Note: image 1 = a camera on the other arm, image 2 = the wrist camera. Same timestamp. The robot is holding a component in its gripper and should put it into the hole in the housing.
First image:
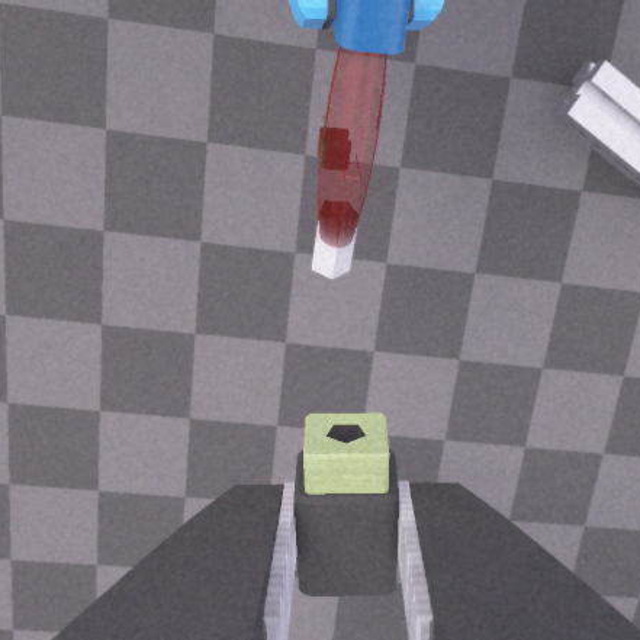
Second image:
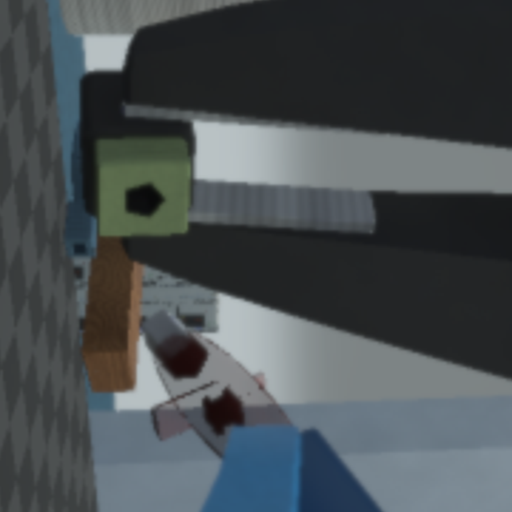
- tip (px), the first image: (329, 267)
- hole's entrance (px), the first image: (346, 432)
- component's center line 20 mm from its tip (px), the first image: (353, 116)
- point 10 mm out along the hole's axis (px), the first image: (345, 367)
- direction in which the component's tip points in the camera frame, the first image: [-0.14, 0.65, 0.75]
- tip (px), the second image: (159, 327)
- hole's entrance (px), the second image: (143, 200)
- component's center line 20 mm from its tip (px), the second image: (239, 419)
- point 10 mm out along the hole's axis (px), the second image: (149, 244)
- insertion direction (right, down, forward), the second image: [-0.25, -0.54, 0.80]
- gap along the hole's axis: 23.9 mm
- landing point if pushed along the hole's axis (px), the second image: (143, 211)
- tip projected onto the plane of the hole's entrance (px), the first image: (333, 432)
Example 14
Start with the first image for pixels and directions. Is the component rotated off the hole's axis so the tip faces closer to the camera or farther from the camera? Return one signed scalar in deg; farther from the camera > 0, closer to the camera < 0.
18.6
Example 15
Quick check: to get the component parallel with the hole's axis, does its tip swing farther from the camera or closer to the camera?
closer
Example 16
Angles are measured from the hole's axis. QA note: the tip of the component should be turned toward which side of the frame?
Right
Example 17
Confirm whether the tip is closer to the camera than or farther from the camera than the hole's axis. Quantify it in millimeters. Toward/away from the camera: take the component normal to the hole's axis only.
0.0 mm
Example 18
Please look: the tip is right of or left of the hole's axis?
left
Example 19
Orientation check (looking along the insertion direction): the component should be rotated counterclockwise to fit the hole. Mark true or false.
False
